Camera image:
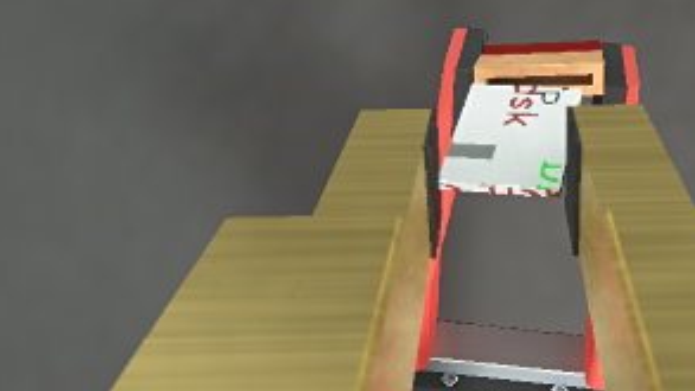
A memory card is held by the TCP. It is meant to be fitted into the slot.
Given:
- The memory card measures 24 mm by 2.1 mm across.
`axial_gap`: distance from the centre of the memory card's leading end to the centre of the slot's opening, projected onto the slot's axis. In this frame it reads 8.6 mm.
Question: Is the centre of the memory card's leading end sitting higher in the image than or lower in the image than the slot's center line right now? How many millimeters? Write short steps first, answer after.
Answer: Leading end at (526, 89), slot at (538, 81)
Gap along the axis ≈ 8.6 mm
Pushed straight in, it lands at (528, 81)
Its miss has a component of 0.1 px toward the top of the picture
Scale that way ≈ 4.34 px/mm
Offset = 0.1 / 4.34 = 0.0 mm
=> 0.0 mm
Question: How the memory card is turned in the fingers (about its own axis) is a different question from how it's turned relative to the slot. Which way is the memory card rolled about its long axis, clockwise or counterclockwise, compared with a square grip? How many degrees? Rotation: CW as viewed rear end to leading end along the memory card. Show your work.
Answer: Across its leading end, its midline runs from (473, 87) to (581, 92)
Square in the fingers, that would run from (472, 84) to (581, 95)
So it's rolled about 4° counterclockwise
=> 4° counterclockwise
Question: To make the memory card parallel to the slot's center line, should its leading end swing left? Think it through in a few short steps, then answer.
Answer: Leading end at (526, 89)
30 mm back along its center line: (499, 182)
If it were straight, that would be at (517, 127)
The difference has a component of 18.5 px left
At about 5.29 px/mm, that's 18.5 / 5.29 = 3.5 mm
Its rear end leans asin(3.5 / 30) = 7° that way, so its leading end points right
=> yes
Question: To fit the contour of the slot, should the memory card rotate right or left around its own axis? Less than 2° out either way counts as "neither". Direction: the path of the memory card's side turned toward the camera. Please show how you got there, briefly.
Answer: Across its leading end, its midline runs from (473, 87) to (581, 92)
Matched to the slot, that would run from (473, 88) to (581, 91)
So it's rolled about 1° right
=> neither
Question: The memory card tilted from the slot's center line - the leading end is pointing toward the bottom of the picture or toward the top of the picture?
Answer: up
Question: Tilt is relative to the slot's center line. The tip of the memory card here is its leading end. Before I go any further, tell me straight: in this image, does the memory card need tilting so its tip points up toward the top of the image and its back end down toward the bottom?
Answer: No
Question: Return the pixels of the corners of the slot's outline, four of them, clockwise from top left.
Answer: (485, 77), (592, 73), (593, 85), (485, 88)
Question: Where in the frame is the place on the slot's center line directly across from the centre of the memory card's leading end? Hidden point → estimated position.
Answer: (537, 90)
